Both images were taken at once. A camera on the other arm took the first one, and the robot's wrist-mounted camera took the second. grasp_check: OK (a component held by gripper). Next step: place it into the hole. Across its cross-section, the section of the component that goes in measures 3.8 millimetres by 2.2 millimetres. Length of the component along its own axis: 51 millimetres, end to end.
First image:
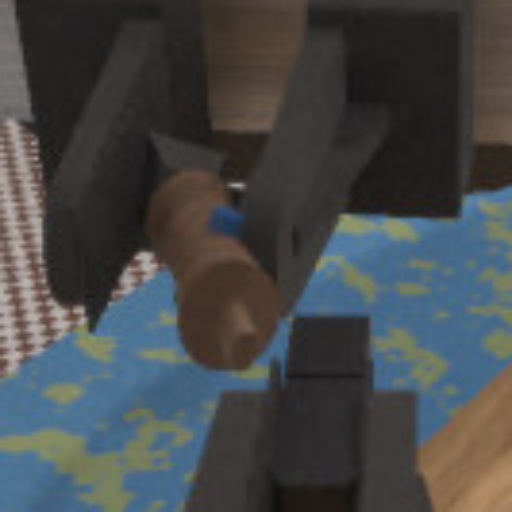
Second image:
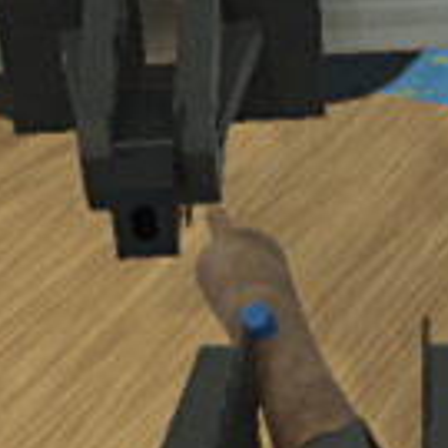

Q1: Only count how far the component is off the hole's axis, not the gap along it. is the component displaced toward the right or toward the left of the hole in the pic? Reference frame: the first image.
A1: toward the left
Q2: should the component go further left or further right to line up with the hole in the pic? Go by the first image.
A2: further right
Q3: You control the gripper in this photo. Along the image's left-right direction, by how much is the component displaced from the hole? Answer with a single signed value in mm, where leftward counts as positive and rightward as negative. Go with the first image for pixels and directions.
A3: +7.4 mm
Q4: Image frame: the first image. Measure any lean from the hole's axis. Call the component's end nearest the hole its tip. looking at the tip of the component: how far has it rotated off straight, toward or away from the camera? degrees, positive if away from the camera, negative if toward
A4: -9.7°
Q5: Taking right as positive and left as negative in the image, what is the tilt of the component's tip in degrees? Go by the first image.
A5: 12.8°
